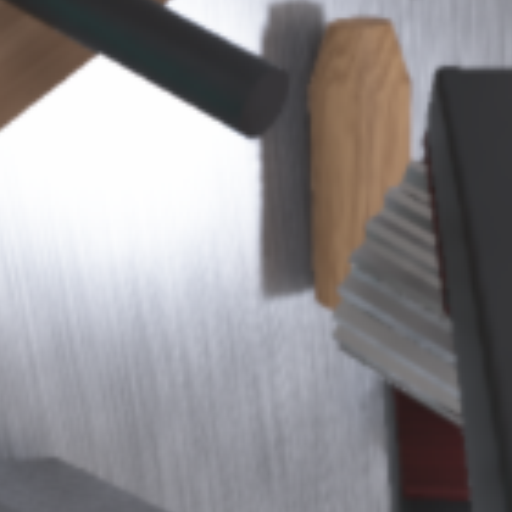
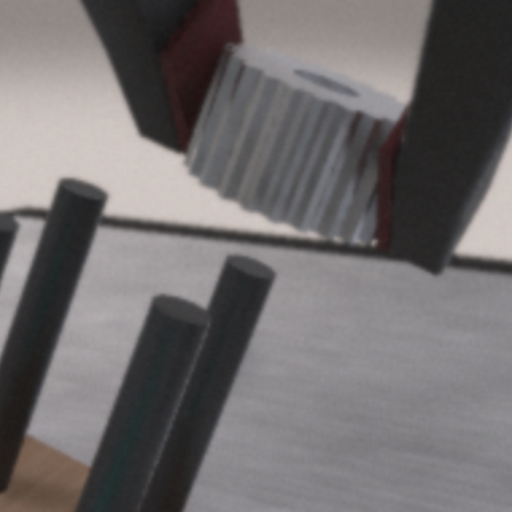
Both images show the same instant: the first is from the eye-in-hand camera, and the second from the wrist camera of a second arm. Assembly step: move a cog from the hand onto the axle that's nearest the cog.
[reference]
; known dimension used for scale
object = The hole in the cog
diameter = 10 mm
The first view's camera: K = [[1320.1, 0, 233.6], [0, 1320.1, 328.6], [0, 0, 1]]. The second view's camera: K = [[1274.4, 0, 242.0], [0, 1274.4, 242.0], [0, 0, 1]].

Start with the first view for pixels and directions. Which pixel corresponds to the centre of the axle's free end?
(264, 104)
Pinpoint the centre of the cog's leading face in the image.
(409, 241)
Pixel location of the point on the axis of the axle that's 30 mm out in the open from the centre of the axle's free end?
(480, 223)
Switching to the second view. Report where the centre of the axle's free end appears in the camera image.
(182, 309)
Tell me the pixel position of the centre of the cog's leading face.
(283, 197)
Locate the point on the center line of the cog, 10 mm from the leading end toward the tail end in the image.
(308, 132)
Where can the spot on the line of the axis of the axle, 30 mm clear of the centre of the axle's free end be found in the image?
(252, 121)
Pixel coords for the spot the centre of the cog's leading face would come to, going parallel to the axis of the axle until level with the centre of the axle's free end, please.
(230, 333)
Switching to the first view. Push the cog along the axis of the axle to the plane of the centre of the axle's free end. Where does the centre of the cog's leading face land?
(262, 156)
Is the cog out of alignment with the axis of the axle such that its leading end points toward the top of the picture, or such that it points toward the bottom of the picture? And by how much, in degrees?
0.0°
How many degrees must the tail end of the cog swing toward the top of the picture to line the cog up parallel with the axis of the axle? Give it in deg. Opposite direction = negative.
0.0
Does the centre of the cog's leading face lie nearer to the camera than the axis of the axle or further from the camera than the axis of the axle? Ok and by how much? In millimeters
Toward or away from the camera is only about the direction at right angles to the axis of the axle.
6.1 mm further
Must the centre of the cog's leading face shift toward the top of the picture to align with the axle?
yes
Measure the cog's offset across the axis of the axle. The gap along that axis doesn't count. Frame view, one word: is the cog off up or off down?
down
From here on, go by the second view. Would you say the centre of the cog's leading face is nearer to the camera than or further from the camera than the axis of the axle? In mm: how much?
2.5 mm nearer
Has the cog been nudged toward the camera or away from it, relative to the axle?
Toward it
